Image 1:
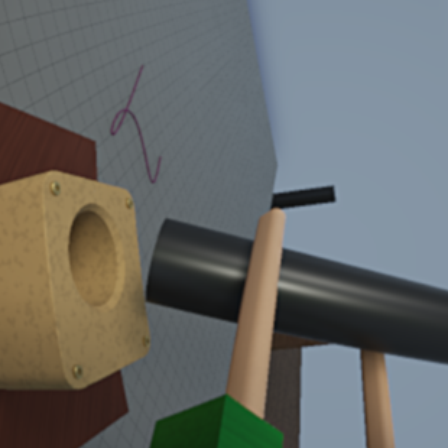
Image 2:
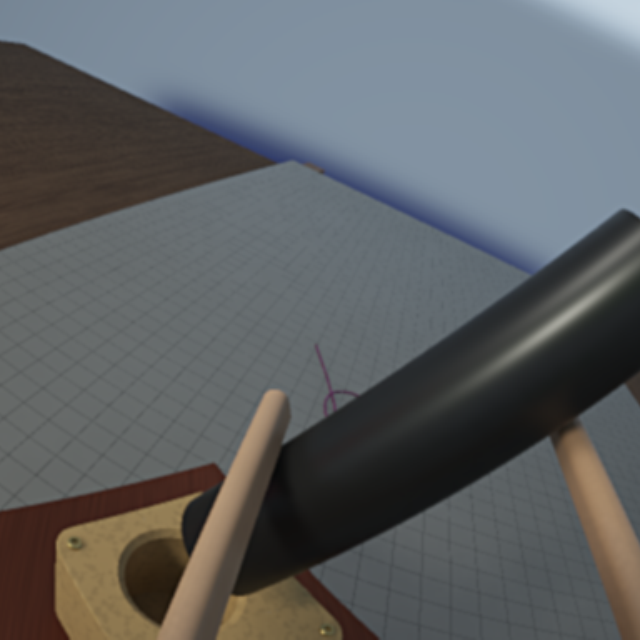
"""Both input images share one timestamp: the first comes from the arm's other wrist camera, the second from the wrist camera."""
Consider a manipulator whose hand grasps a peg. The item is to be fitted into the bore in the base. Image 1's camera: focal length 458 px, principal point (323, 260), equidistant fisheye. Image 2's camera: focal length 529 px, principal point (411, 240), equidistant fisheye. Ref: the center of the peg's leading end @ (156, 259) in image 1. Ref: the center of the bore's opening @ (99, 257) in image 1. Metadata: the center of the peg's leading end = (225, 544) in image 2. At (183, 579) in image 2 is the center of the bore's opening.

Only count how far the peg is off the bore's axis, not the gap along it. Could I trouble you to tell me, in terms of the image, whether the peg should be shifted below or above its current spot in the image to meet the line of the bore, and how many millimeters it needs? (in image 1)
Above, 3 mm
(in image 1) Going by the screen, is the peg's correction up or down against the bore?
The correction is up on the screen.
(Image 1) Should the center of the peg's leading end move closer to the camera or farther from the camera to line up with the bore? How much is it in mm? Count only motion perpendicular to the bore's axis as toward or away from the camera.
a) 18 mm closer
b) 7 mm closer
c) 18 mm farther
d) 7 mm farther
b
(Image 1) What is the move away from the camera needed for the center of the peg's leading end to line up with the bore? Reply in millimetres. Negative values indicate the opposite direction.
-7
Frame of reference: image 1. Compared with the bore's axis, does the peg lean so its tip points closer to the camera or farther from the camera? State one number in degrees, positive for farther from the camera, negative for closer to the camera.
-18
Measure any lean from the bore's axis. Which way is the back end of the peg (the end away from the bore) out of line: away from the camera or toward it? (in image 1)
Away from the camera
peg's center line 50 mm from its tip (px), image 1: (300, 295)
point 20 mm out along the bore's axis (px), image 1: (152, 249)
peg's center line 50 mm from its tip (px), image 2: (382, 459)
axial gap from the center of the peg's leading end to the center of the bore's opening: 17 mm
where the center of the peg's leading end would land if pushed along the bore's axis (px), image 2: (211, 579)
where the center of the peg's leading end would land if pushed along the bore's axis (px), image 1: (111, 266)
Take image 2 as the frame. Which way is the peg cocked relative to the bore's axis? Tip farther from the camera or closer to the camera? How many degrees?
closer, 1°
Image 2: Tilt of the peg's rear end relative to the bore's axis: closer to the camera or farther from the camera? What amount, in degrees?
farther, 1°
